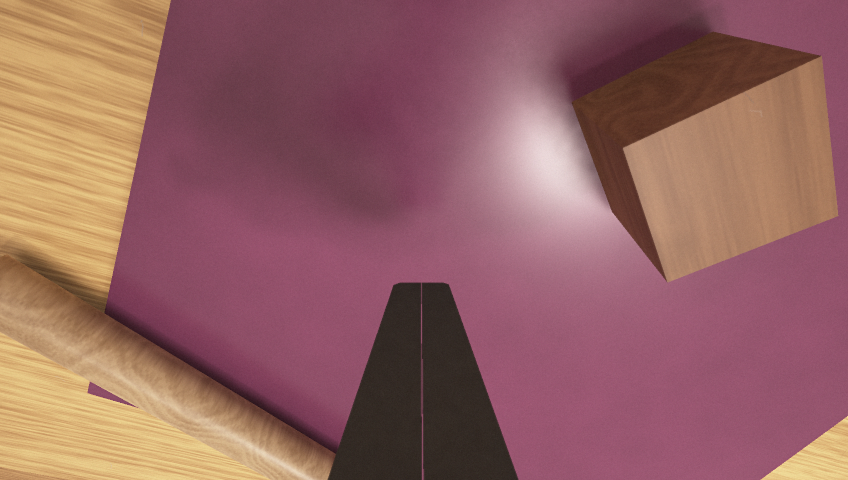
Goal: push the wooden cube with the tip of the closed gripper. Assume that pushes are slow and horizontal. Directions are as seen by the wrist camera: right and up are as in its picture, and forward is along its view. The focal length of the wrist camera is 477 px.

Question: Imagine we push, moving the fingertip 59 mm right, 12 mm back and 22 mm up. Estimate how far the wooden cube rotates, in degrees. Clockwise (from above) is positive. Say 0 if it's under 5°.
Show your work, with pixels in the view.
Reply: The push goes from [421, 288] to [671, 199].
In the view, it goes mostly right.
The center of mass is at [690, 153]. Projected to the push's height, it's at [706, 163].
The push's line passes below the center of mass.
Pushing right, below the center of mass, turns it counterclockwise.
Answer: -21

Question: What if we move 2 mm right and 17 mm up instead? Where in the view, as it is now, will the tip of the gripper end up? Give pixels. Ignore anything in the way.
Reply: [429, 223]
